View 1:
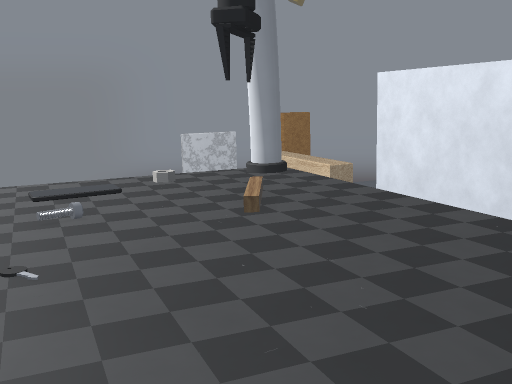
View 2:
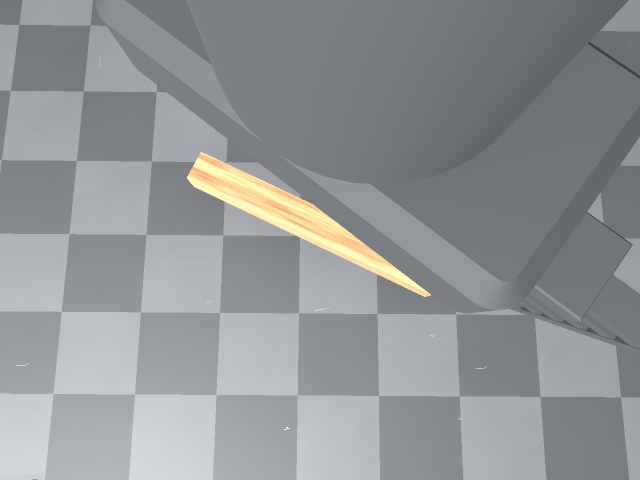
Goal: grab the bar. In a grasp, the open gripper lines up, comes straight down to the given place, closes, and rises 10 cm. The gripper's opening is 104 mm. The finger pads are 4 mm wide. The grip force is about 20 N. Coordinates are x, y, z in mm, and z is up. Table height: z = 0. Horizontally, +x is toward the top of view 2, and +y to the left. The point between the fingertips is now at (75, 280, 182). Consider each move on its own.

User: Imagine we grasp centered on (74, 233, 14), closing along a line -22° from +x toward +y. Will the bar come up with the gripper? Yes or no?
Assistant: Yes

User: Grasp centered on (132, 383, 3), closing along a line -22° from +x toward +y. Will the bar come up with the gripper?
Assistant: No.

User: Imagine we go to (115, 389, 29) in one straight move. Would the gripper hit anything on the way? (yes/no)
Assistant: no

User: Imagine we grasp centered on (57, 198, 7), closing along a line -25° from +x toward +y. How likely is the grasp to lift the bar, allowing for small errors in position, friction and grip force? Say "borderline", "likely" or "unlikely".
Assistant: unlikely

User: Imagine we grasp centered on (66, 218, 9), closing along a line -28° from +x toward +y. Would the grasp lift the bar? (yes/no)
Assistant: yes

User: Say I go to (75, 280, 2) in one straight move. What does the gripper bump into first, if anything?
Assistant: The bar

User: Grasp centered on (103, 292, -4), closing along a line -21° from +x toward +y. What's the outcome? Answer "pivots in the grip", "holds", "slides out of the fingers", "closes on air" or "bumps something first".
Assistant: bumps something first

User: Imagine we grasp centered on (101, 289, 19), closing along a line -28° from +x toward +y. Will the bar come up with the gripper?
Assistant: Yes.

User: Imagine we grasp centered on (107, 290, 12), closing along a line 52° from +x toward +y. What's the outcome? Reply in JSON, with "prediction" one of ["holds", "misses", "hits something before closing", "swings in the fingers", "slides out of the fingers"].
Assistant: {"prediction": "hits something before closing"}

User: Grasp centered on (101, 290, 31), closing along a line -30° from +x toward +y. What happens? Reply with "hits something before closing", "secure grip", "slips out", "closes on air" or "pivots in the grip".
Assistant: closes on air

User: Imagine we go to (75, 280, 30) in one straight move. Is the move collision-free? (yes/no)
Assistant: yes

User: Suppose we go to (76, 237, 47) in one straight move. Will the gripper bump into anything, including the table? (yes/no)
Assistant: no
